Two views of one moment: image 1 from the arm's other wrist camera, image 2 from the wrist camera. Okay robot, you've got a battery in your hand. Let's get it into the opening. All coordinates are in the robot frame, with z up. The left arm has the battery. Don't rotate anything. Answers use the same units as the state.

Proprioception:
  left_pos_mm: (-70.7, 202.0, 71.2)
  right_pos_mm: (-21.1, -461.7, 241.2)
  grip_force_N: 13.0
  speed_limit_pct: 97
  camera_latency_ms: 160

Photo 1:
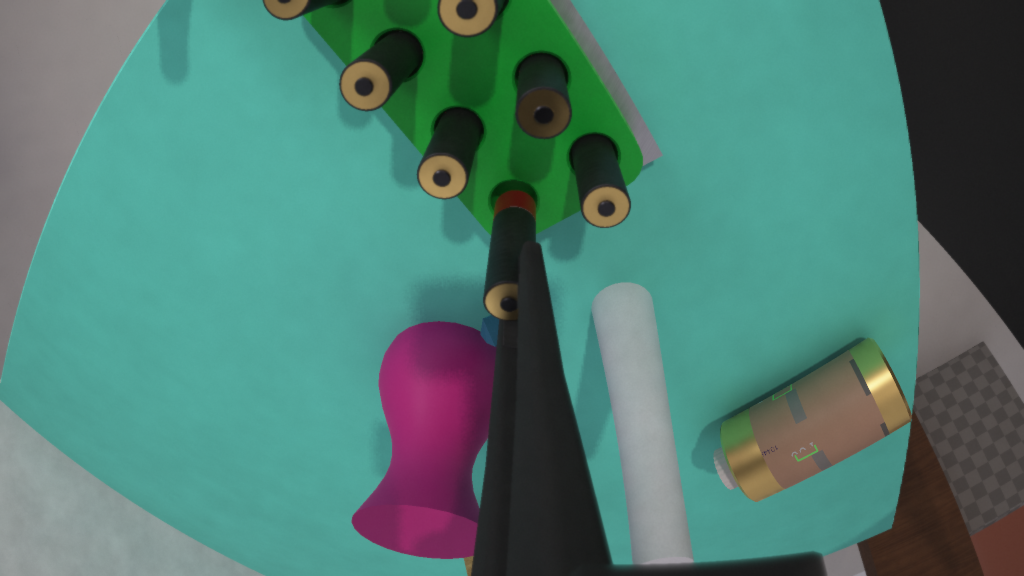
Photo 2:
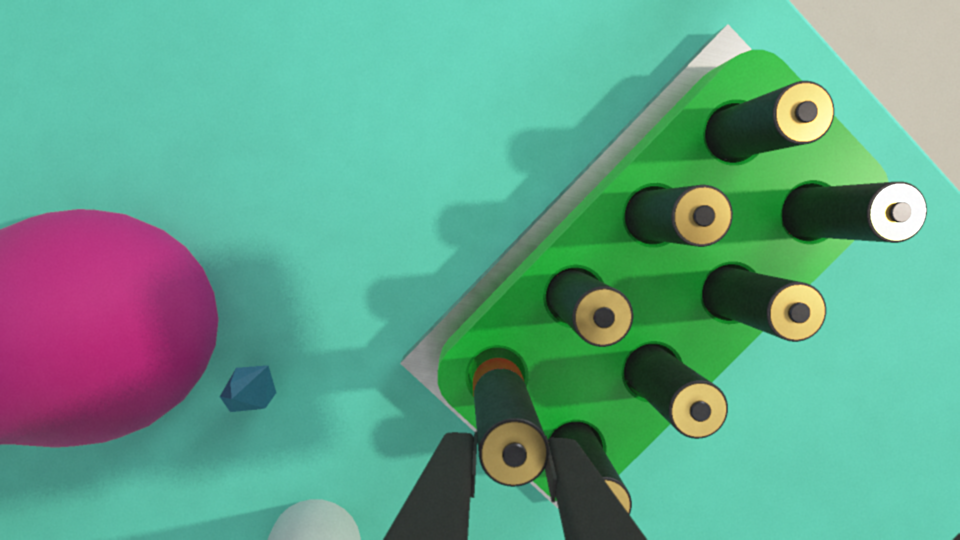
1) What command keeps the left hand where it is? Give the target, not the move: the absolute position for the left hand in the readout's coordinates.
(-70.7, 202.0, 71.2)

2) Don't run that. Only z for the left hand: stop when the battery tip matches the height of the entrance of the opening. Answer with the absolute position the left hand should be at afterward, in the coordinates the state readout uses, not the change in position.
(-70.7, 202.0, 67.6)
